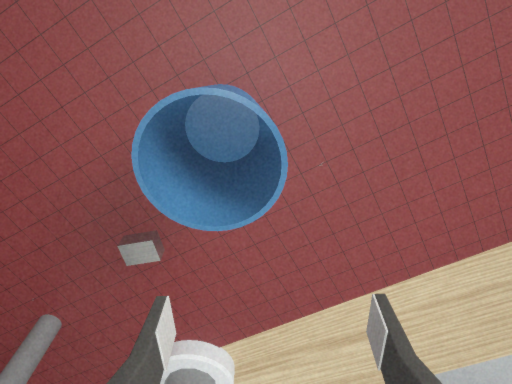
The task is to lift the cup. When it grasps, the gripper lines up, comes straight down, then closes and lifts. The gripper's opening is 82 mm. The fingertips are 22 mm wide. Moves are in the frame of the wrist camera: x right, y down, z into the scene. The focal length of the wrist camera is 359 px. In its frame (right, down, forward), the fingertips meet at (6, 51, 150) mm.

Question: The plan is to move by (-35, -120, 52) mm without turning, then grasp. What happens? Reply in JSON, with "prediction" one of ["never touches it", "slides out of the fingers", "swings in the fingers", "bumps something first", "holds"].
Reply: {"prediction": "slides out of the fingers"}

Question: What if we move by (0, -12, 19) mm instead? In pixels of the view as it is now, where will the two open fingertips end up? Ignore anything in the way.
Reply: (182, 276) and (356, 274)

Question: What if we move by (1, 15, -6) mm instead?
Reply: (172, 355) and (376, 354)

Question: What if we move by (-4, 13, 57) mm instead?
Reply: (188, 303) and (330, 301)
